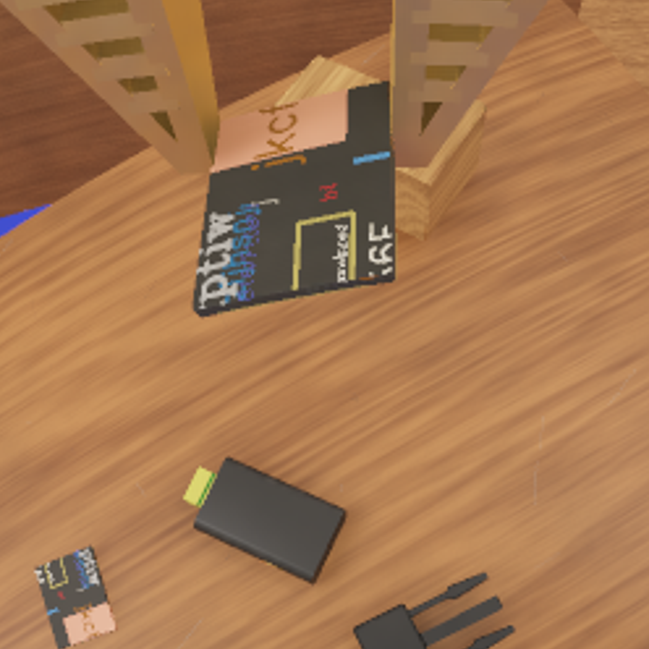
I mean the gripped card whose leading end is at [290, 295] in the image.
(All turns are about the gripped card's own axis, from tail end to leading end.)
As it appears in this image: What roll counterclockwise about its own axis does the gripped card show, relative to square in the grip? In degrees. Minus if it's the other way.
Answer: 16

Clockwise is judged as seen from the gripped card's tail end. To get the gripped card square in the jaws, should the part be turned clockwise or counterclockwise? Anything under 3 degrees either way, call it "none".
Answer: counterclockwise
